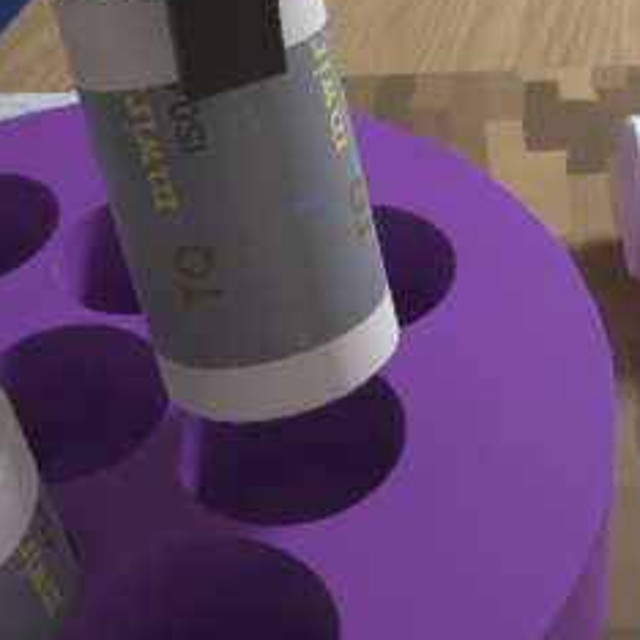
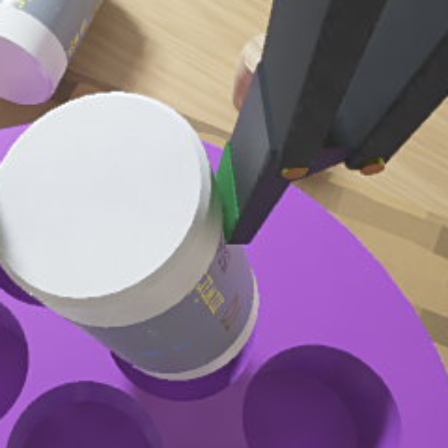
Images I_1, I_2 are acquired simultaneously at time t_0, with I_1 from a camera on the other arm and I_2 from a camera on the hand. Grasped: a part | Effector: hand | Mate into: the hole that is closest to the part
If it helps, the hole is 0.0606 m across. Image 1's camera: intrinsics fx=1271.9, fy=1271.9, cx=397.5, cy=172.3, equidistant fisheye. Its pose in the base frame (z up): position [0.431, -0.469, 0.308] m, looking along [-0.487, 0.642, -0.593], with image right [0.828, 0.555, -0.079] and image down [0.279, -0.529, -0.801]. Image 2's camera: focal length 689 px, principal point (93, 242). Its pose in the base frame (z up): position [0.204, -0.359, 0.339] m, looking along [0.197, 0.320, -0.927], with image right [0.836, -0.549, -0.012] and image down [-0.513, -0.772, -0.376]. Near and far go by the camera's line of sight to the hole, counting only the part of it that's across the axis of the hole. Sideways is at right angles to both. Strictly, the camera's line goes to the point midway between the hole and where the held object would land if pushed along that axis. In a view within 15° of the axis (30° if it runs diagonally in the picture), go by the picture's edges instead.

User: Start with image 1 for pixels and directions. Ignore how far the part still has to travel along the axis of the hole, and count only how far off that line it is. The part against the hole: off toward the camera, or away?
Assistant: away

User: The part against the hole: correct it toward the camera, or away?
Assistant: toward the camera

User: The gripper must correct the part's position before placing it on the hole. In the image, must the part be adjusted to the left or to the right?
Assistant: To the left

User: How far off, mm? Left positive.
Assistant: -2.3 mm

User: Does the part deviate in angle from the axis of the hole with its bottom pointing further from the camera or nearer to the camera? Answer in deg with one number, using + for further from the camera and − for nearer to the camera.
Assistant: -18
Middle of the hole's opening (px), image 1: (288, 433)
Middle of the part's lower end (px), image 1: (283, 362)
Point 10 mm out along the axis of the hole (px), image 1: (282, 406)
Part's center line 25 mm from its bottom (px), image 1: (258, 271)
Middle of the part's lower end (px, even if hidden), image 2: (179, 302)
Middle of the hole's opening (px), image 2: (179, 325)
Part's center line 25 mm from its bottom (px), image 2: (163, 283)
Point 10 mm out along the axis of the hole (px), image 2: (182, 318)
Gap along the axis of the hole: 22.3 mm
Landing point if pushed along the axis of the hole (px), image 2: (173, 319)
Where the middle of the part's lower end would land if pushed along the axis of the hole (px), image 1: (295, 423)

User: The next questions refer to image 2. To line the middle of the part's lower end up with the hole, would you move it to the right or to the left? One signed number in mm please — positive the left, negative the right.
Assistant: -3.1
